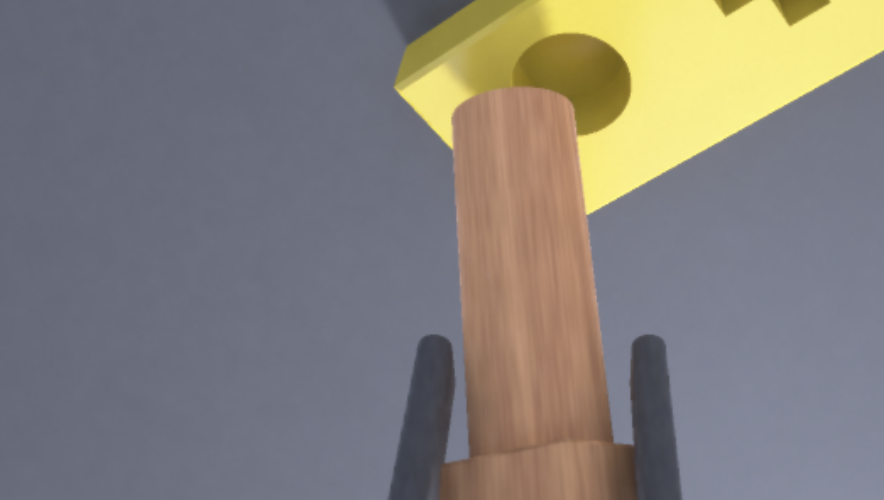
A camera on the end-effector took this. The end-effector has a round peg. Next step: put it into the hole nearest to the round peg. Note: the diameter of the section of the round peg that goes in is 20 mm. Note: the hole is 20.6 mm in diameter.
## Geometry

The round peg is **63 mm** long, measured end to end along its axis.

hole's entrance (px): [571, 86]
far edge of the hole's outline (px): [567, 136]
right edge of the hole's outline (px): [631, 90]
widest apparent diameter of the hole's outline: 121 px
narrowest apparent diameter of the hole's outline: 103 px
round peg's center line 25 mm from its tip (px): [525, 263]
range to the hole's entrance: 15.9 cm
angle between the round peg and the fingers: 32°
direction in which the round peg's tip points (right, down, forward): [-0.11, -0.88, 0.46]
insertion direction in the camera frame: [0.00, -0.52, 0.85]
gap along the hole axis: 7.7 mm
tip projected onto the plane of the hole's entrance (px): [515, 91]
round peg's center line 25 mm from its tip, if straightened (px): [502, 211]

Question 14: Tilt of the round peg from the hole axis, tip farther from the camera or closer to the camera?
closer

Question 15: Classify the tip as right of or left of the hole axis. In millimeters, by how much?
9.4 mm left

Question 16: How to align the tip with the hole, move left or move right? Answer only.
right

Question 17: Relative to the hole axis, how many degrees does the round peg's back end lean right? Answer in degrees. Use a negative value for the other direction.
8

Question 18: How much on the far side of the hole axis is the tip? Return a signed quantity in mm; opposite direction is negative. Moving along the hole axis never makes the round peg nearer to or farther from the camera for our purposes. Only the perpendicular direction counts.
1.7
